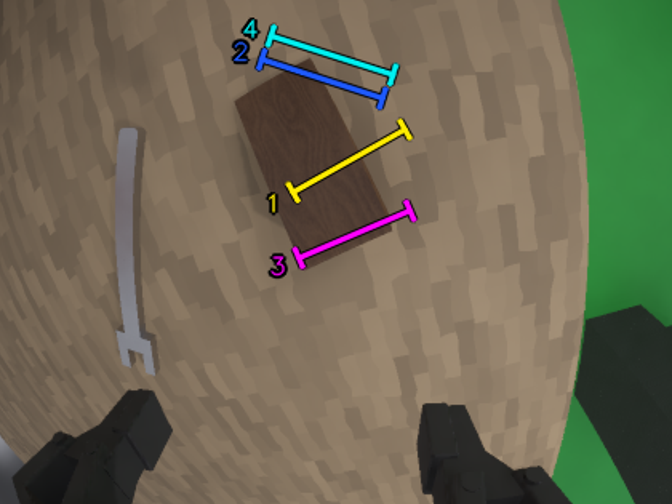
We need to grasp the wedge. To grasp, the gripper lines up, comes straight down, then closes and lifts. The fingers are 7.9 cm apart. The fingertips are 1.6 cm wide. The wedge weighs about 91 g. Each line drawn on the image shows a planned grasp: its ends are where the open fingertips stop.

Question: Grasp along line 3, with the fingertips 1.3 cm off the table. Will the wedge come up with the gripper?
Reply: Yes.
